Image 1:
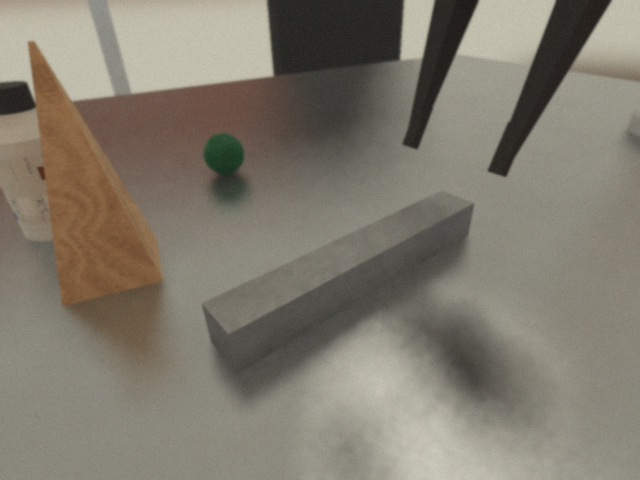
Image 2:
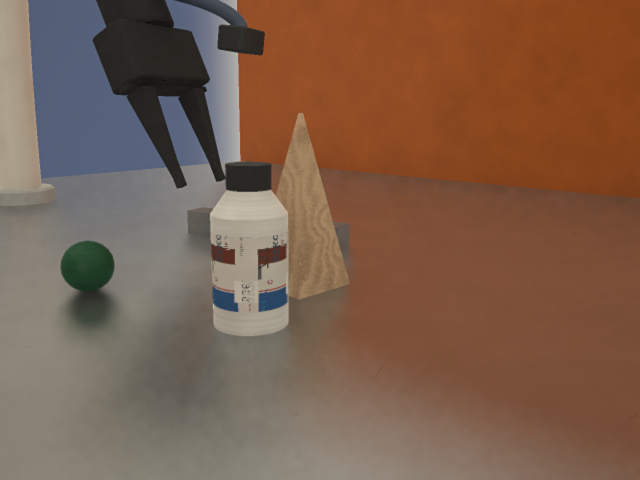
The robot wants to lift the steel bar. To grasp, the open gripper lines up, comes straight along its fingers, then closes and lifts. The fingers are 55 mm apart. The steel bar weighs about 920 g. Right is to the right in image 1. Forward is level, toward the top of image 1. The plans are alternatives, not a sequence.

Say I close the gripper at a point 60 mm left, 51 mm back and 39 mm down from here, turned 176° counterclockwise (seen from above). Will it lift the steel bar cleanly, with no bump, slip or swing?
Yes

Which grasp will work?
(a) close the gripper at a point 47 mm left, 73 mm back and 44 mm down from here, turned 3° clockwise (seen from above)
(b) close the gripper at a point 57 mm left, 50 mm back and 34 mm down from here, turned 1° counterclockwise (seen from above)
(b)

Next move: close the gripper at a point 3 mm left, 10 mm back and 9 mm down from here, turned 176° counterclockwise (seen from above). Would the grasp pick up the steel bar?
No.
